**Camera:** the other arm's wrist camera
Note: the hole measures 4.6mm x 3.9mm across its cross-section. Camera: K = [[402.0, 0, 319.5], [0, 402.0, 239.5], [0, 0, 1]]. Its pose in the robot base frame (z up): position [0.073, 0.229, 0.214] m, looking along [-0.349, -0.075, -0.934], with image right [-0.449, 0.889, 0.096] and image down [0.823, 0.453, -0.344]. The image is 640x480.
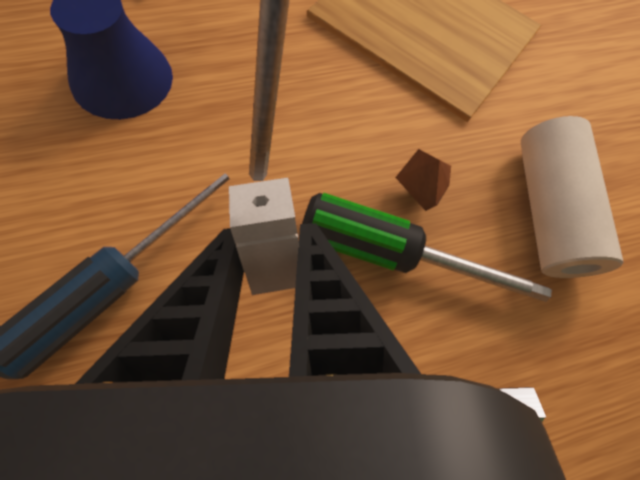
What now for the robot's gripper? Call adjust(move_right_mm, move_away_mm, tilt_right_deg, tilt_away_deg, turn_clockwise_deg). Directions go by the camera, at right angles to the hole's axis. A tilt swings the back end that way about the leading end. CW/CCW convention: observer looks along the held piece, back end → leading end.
adjust(-0.7, 1.6, -11, 15, -3)
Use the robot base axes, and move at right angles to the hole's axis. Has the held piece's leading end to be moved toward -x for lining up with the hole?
Yes
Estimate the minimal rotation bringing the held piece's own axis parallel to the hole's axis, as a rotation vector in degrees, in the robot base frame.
[18, -5, 3]
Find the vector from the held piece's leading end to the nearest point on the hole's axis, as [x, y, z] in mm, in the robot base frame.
[-0.7, -1.4, -0.7]
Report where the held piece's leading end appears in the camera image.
[257, 175]
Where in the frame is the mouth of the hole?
[260, 201]
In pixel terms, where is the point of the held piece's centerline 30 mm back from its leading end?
[268, 62]
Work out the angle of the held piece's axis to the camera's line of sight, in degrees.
38 degrees
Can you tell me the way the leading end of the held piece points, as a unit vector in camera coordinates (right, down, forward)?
[-0.19, 0.48, 0.86]
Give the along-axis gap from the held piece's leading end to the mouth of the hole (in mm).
9.2 mm
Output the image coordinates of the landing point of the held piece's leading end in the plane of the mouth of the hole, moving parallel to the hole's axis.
[264, 204]
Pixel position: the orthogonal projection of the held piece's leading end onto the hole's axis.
[254, 171]
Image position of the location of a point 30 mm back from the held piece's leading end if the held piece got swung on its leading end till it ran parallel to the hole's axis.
[228, 39]
